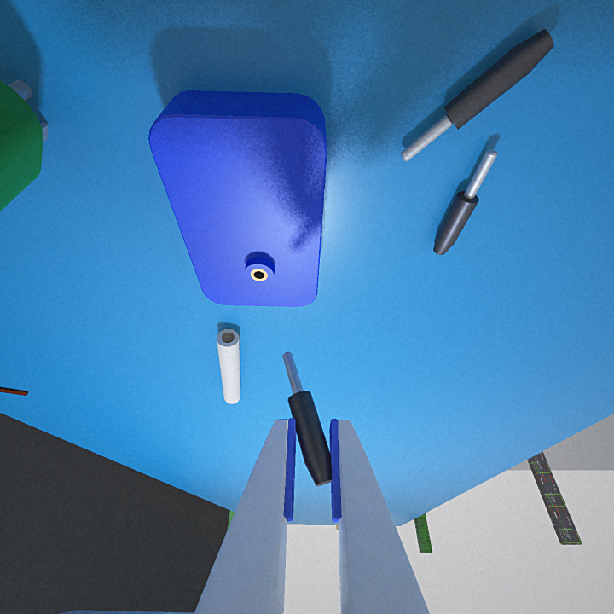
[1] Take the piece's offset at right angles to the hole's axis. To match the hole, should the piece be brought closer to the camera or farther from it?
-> Closer

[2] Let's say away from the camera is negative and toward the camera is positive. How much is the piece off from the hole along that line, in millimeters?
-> -9.9 mm

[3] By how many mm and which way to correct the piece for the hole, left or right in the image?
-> 14.4 mm left

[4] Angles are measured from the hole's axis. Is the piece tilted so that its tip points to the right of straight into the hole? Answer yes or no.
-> no

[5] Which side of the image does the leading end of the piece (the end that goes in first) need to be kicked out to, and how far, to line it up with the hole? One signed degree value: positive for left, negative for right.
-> -17°
